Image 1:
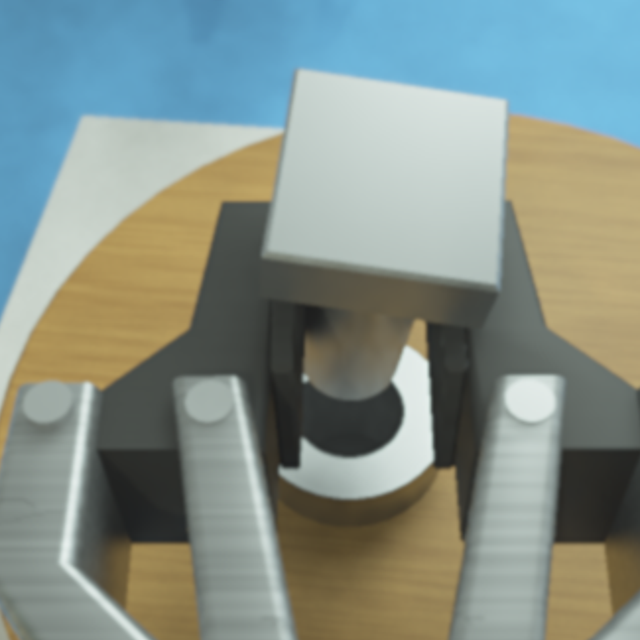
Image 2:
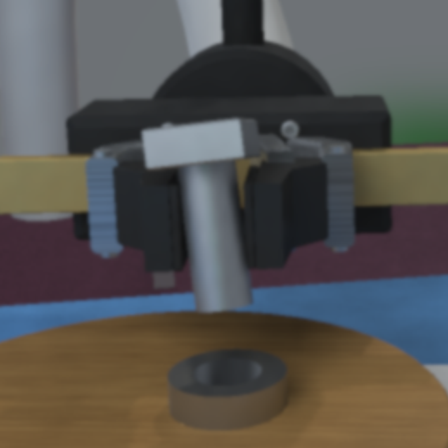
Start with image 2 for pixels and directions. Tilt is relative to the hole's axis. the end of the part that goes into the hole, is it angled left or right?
right
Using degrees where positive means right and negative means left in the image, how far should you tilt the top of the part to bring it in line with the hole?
5°
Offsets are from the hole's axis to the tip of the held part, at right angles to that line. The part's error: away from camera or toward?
Away from the camera.
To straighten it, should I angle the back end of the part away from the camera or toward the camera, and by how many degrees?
Toward the camera, 13 degrees
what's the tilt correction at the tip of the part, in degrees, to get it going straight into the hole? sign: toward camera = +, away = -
-13°
